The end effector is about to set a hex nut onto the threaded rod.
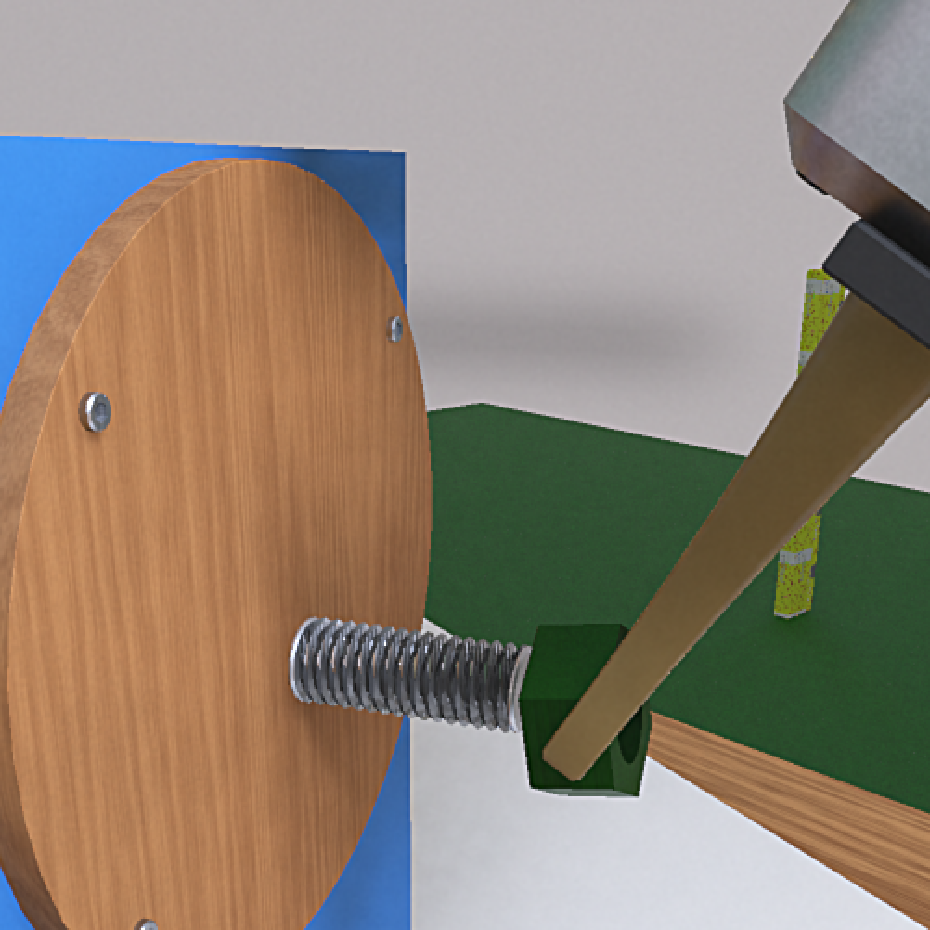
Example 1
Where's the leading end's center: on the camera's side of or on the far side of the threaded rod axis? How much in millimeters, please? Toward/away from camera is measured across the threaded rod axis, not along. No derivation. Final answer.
16 mm to the camera's side

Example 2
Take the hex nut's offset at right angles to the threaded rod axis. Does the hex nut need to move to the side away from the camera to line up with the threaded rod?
Yes

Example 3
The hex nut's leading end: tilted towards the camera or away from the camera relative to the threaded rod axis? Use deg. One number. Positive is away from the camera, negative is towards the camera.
4

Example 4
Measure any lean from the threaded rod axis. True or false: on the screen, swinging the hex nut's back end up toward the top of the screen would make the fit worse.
True

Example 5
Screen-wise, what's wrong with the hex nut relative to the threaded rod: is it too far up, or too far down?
It's too far down on the screen.

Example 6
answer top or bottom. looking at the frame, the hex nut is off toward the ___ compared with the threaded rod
bottom

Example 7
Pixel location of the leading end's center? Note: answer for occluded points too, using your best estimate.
[548, 712]

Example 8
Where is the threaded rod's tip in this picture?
[526, 690]

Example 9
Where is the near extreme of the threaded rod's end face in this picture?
[515, 688]

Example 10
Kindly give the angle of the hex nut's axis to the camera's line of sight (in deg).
72

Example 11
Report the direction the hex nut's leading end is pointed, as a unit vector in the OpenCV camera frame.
[-0.95, 0.01, 0.31]

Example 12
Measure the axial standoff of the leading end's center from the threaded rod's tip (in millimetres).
8

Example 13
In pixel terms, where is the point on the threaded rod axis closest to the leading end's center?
[573, 697]

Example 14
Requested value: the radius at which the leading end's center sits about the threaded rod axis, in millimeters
16
